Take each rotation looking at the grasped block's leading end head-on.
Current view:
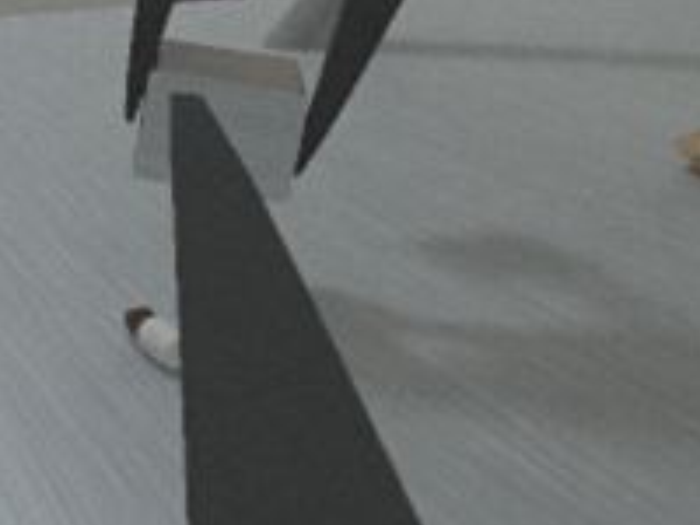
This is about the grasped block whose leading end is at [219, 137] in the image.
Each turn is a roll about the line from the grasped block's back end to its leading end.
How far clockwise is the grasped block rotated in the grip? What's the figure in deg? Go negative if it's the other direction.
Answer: -10
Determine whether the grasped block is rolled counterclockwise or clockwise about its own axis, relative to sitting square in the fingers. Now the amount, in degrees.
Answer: Counterclockwise, 10°
